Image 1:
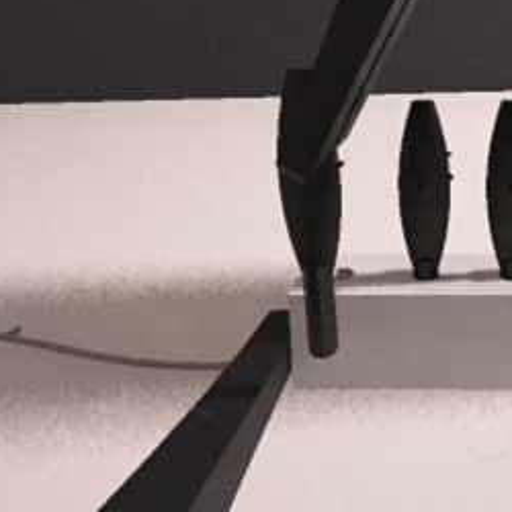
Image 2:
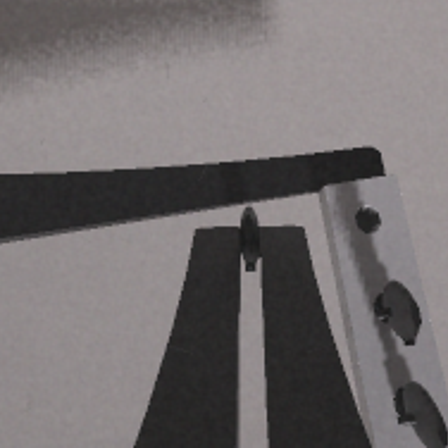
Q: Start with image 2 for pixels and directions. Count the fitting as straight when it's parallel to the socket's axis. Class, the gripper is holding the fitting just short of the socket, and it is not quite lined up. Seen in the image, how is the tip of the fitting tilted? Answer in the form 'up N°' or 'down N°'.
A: down 2°
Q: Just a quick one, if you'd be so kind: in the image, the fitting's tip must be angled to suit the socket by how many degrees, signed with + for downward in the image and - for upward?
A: -2°
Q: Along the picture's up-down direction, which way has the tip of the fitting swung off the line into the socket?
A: Downward
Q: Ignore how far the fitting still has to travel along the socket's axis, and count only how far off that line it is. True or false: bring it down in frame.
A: False
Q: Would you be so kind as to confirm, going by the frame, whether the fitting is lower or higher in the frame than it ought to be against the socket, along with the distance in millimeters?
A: Lower, 5 mm
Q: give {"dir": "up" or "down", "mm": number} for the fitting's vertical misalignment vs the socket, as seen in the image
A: {"dir": "down", "mm": 5}
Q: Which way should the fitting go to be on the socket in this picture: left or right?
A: right
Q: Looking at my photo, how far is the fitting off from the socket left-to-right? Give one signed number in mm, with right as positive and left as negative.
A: -21 mm
